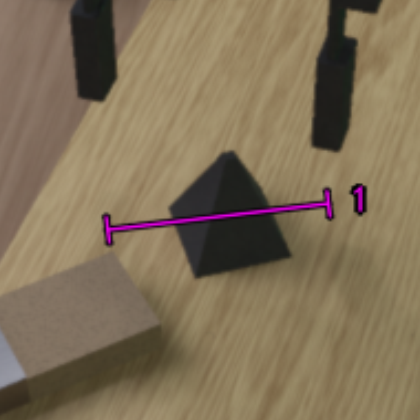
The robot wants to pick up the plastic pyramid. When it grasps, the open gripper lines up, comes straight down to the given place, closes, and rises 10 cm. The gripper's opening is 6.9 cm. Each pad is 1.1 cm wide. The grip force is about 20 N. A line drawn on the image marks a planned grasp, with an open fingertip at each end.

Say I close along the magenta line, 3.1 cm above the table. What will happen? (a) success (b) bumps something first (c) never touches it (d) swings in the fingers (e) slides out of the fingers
c
